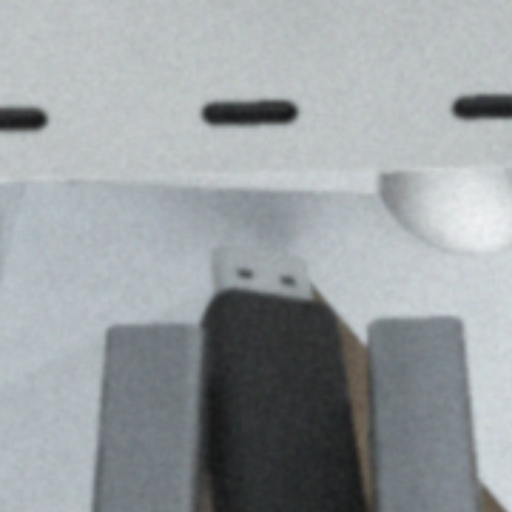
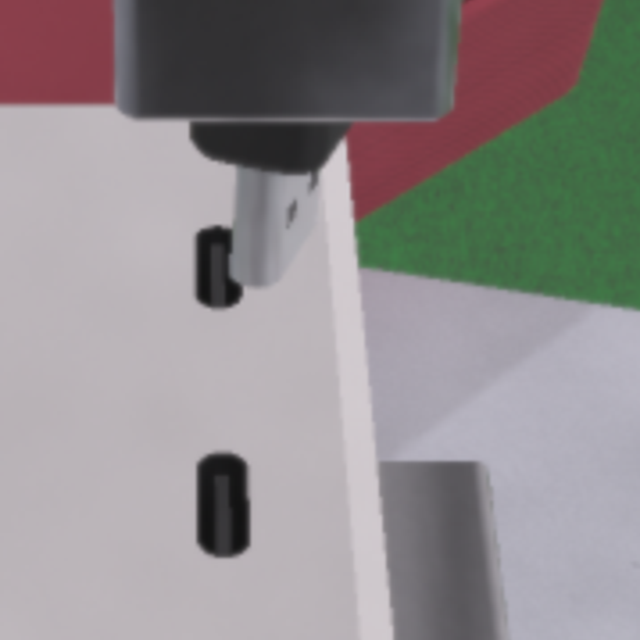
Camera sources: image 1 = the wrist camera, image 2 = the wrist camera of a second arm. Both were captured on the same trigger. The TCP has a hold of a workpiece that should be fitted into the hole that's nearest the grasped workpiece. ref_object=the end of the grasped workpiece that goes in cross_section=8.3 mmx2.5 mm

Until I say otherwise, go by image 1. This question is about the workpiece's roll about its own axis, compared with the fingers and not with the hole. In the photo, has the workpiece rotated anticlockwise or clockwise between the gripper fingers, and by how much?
It has rotated 19.9° clockwise between the fingers.
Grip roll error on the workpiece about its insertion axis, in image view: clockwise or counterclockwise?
clockwise
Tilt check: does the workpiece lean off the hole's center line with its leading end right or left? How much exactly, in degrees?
left, 5.3 degrees
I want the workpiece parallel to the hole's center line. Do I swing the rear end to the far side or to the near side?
near side
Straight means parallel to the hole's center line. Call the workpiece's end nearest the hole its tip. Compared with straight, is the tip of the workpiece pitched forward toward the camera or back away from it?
The tip is pitched forward toward the camera.
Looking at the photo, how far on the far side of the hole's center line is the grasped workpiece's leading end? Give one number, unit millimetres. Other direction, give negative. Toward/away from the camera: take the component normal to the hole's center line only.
2
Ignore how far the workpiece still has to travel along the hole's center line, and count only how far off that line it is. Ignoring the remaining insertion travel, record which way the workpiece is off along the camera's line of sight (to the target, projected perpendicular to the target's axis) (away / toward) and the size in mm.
Away, 2 mm
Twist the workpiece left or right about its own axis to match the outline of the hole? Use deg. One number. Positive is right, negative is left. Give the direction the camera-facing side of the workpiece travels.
-19.8
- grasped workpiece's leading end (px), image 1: [258, 259]
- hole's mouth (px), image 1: [249, 113]
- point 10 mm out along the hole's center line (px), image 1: [249, 189]
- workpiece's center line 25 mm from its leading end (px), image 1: [288, 499]
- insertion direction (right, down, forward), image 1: [-0.01, -0.73, 0.68]
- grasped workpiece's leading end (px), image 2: [274, 250]
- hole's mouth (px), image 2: [223, 503]
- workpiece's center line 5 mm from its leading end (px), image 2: [280, 160]
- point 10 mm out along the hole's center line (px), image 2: [225, 355]
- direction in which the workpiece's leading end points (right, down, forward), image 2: [-0.03, 0.81, 0.58]
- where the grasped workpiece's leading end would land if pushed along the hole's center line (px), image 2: [266, 494]
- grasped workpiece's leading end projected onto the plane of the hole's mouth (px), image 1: [259, 134]
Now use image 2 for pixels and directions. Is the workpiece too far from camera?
Yes
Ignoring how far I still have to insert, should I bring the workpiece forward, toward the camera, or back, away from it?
I should bring it forward.
